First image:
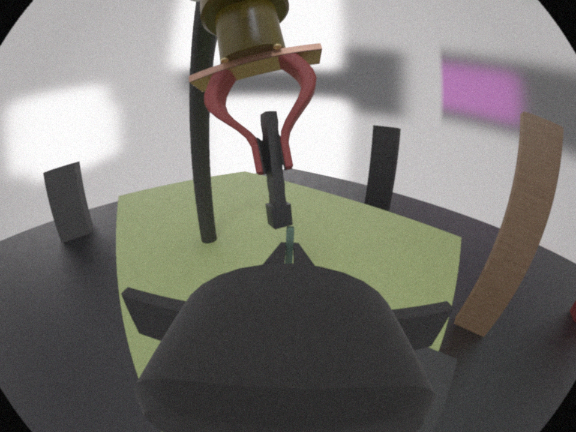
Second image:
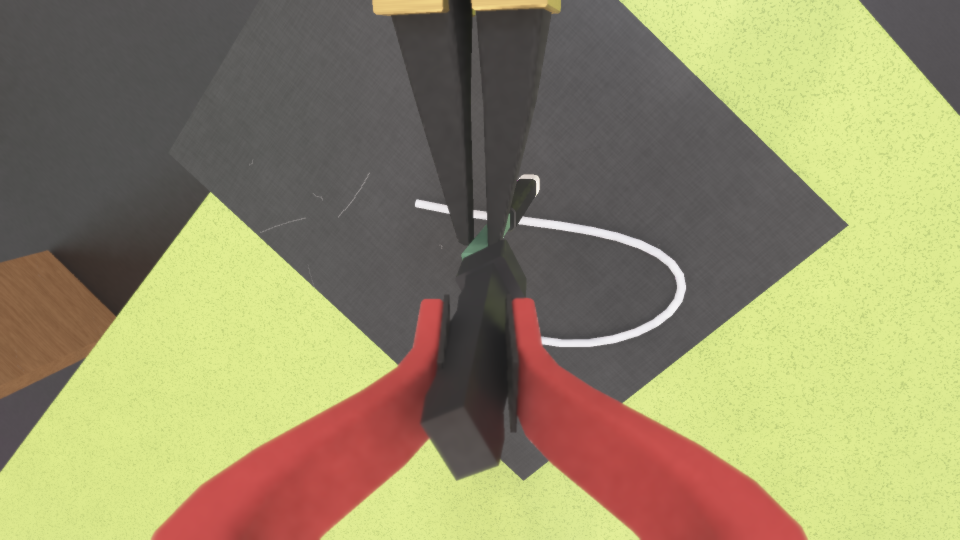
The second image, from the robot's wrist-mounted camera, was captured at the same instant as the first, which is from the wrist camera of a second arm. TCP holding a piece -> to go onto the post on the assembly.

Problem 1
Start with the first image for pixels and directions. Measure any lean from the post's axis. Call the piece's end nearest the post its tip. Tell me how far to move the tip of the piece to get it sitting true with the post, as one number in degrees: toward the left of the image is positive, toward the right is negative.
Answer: 7.6°
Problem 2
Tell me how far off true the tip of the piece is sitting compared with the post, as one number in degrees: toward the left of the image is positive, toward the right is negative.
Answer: -7.6°
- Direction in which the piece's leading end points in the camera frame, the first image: [0.10, 0.94, 0.33]
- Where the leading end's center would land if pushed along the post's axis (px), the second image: (495, 268)
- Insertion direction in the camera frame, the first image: [-0.04, 0.94, 0.34]
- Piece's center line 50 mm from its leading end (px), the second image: (476, 361)
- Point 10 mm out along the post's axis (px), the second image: (460, 276)
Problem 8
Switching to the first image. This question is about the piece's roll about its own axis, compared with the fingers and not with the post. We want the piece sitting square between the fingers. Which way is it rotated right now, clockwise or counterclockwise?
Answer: Right now it's rotated counterclockwise, by 27.3°.
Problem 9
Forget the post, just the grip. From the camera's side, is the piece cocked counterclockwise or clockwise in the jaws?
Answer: counterclockwise
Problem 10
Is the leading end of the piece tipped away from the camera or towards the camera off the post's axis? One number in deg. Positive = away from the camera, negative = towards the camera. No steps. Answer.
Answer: -0.4
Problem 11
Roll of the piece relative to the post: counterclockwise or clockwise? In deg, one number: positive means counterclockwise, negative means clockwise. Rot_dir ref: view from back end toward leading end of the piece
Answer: +26.4
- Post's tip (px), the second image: (470, 263)
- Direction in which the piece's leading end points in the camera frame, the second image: [0.09, -0.34, 0.94]
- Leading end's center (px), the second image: (494, 269)
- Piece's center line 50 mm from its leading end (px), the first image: (271, 149)
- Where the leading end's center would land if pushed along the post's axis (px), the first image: (280, 226)
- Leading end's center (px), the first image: (280, 224)
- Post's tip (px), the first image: (290, 227)
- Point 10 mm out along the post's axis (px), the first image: (291, 213)
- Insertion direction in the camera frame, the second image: [0.22, -0.33, 0.92]
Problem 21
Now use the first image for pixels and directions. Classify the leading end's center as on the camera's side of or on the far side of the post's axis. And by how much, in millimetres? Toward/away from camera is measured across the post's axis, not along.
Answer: Far side, 0.9 mm
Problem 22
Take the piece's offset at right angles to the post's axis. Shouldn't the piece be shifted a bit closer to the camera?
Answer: Yes
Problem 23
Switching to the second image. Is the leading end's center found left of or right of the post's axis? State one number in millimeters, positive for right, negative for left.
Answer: +7.2
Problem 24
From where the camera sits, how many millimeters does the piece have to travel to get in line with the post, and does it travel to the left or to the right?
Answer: 7.2 mm, to the left
